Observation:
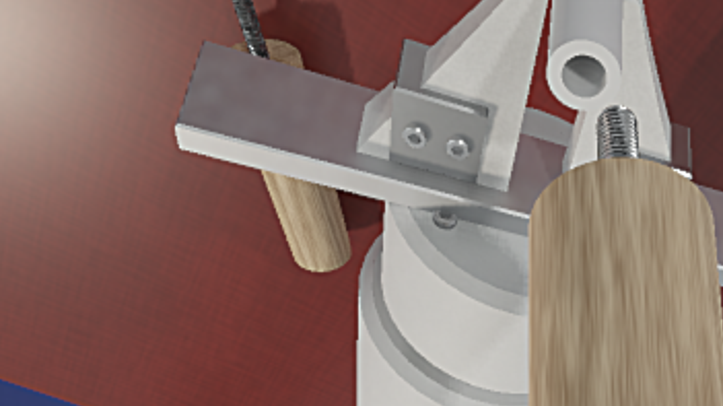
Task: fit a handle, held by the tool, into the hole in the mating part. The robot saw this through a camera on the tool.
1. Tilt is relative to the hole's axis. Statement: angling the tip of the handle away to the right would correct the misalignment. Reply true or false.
true
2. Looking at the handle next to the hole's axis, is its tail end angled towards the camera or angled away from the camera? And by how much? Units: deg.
0°
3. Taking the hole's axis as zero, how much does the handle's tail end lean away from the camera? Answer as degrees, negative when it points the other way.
0
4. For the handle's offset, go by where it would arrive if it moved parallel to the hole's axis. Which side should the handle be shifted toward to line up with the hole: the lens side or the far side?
the far side
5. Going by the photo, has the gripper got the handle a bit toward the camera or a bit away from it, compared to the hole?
A bit toward the camera, 1.1 mm.
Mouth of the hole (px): (584, 76)
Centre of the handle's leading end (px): (616, 122)
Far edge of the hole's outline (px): (583, 97)
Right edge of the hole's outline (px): (606, 78)
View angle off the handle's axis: 37°
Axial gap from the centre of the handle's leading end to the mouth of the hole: 10.9 mm
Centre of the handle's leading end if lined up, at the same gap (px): (581, 126)
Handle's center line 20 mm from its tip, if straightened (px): (614, 225)
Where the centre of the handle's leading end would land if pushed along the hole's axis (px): (617, 72)
